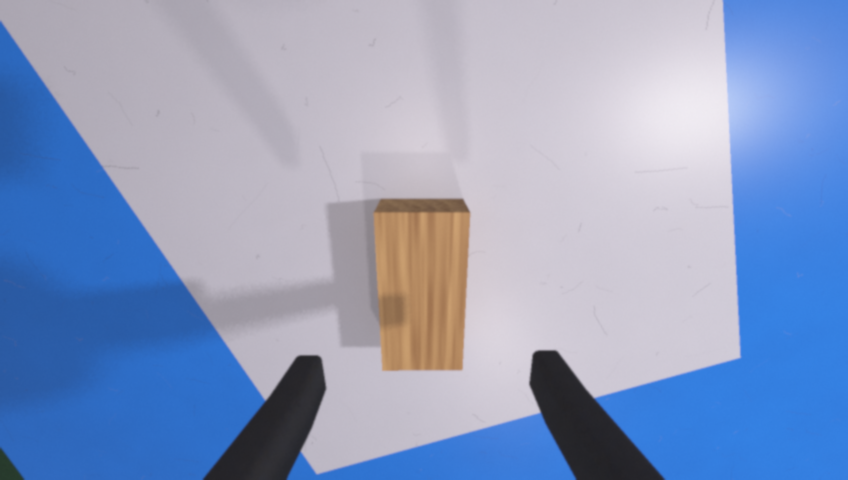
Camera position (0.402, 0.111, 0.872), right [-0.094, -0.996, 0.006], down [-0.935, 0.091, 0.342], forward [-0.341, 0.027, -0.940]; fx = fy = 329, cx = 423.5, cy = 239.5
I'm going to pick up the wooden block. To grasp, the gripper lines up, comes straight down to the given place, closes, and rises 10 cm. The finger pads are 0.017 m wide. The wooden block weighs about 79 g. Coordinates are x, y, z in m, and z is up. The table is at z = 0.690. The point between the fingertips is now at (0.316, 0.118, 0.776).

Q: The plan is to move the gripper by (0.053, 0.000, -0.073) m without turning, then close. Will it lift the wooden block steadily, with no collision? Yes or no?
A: No

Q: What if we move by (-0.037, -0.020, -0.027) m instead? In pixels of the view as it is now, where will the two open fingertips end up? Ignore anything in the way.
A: (396, 391) and (552, 388)

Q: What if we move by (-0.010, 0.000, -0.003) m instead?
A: (331, 389) and (527, 385)

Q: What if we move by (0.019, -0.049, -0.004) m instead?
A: (453, 312) and (666, 308)

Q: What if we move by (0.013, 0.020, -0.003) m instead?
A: (265, 343) and (472, 338)

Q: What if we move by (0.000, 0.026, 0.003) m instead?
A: (249, 385) and (458, 381)

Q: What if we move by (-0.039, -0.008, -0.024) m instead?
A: (370, 402) and (529, 399)

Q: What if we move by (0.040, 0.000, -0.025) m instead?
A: (321, 246) and (512, 242)

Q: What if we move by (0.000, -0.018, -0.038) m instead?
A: (384, 312) and (543, 308)
